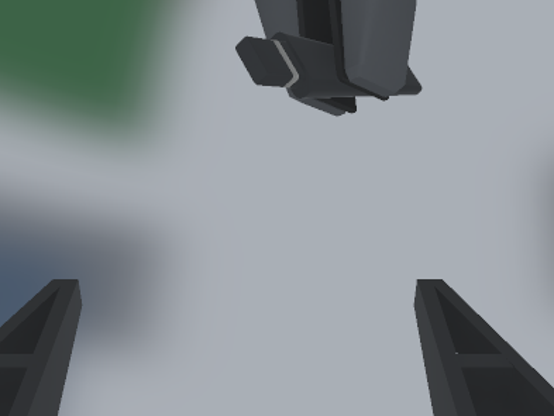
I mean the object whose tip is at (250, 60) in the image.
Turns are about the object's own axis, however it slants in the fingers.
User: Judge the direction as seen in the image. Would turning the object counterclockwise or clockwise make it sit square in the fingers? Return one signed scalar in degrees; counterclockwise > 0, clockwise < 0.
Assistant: -18

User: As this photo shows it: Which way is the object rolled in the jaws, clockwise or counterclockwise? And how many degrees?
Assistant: 18° counterclockwise

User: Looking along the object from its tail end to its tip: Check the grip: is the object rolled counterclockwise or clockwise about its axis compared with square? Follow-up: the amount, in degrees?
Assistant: 18° clockwise
